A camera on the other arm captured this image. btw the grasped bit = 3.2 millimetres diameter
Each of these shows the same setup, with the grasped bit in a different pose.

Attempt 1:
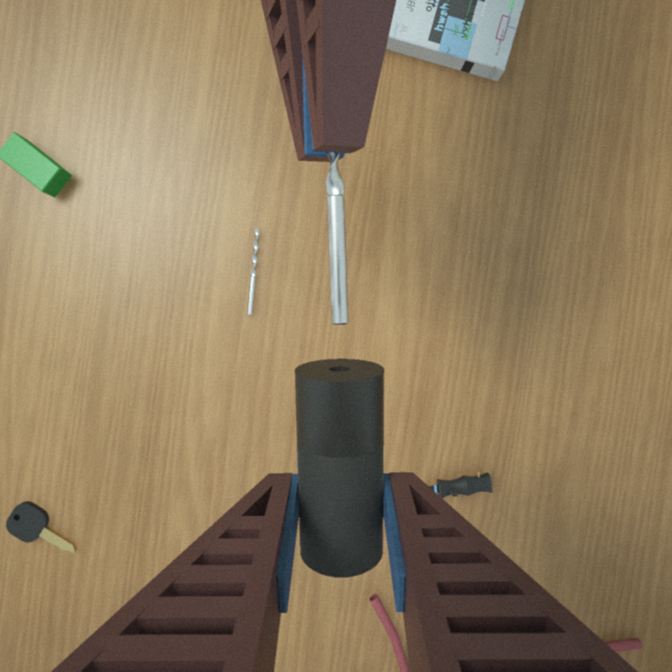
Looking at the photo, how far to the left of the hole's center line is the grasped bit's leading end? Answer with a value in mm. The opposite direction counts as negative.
-0.2

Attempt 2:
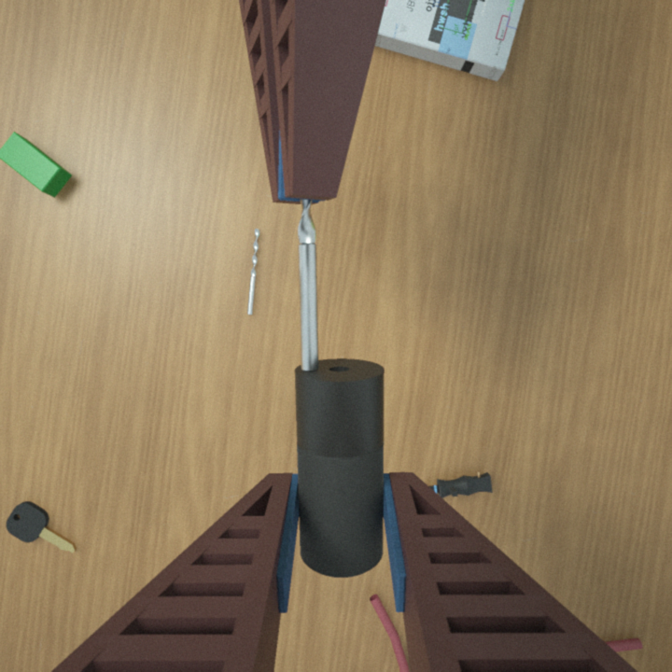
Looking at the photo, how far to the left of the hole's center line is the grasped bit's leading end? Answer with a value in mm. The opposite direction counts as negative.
5.3

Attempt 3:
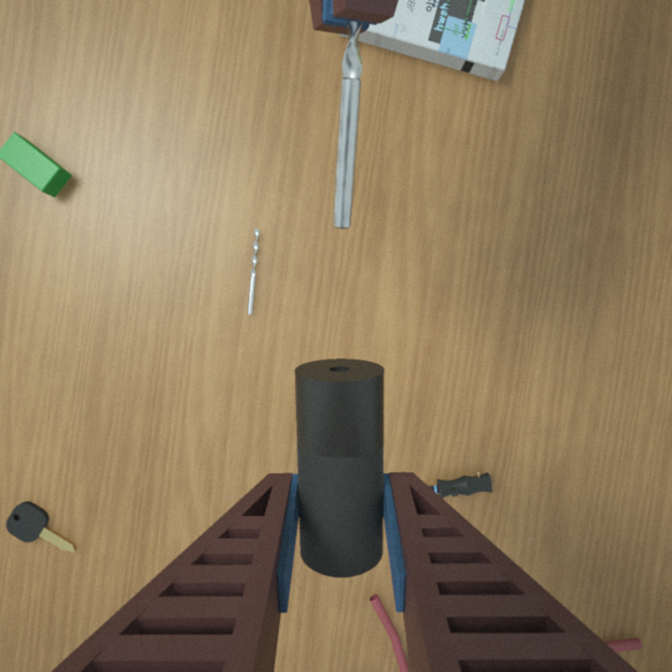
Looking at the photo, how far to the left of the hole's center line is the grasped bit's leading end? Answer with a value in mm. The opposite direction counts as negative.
-0.6
